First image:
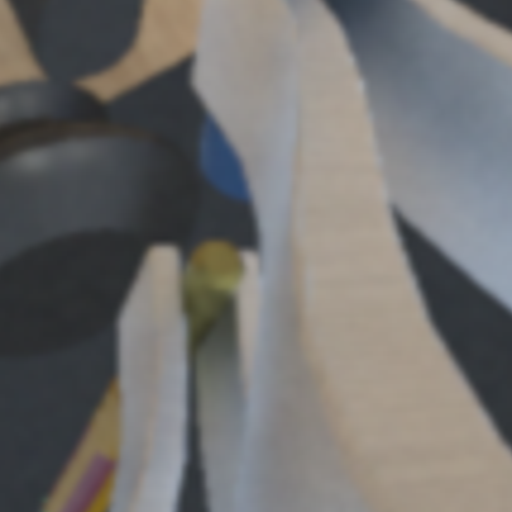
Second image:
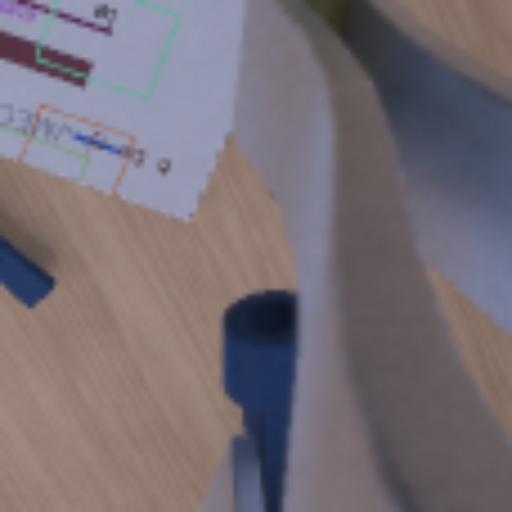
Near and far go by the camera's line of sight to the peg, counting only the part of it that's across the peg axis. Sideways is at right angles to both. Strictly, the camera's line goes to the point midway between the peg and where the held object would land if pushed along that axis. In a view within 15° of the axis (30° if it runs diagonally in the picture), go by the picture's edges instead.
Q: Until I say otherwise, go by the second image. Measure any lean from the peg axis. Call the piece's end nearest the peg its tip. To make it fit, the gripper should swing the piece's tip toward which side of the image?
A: Right
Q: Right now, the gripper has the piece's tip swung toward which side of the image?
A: Left
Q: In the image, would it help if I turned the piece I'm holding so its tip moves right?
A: Yes
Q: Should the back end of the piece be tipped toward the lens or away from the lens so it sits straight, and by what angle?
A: Toward the lens, 8°
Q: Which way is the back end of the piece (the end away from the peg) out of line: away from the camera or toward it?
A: Away from the camera
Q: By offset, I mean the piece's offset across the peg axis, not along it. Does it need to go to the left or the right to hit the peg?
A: right
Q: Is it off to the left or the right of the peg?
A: left
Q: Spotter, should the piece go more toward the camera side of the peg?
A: Yes
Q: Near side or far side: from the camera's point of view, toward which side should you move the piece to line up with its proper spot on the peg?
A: Near side
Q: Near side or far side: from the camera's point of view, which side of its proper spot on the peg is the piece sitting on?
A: Far side
